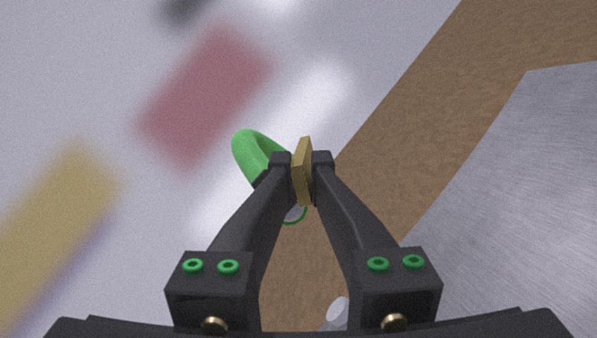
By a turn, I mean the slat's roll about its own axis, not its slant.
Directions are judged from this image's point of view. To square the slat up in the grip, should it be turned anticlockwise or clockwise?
Clockwise

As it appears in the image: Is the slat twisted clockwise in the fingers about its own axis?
No

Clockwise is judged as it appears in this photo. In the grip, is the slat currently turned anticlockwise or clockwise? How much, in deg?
13 deg anticlockwise
